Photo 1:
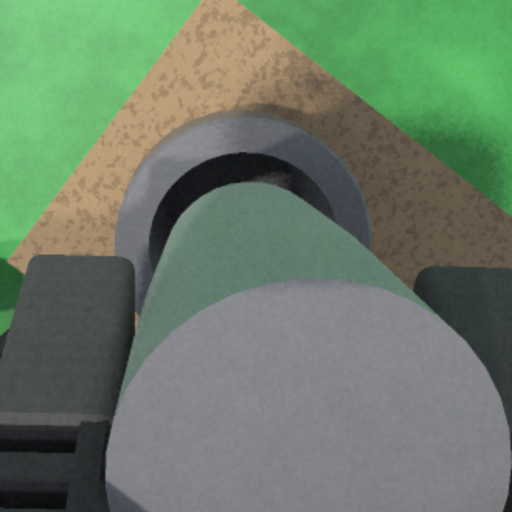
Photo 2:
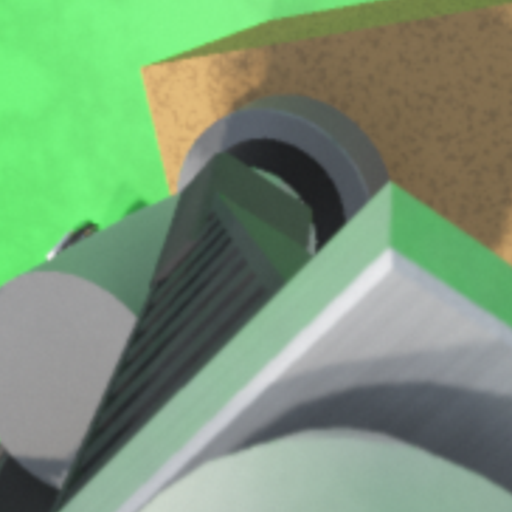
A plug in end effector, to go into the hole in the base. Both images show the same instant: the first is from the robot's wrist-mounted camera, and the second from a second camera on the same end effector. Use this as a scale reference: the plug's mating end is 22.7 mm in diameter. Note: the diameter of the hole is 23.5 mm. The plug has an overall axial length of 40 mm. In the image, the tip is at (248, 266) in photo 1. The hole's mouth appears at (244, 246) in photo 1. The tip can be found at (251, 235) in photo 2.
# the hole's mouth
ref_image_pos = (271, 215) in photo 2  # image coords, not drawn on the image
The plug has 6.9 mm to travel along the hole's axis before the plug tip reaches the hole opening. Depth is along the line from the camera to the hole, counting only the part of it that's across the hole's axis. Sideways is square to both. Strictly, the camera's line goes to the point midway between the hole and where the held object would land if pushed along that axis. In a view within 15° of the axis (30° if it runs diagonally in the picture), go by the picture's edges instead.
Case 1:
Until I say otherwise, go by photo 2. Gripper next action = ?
It's lined up and straight, so push it straight in.
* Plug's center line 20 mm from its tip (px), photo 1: (269, 336)
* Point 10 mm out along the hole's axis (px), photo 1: (251, 271)
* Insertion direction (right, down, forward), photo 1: [-0.03, -0.15, 0.99]
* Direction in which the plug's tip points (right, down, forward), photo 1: [-0.02, -0.15, 0.99]
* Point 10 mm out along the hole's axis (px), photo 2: (239, 242)
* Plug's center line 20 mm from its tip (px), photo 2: (175, 297)
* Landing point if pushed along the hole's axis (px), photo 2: (272, 217)
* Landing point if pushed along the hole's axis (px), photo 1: (243, 248)
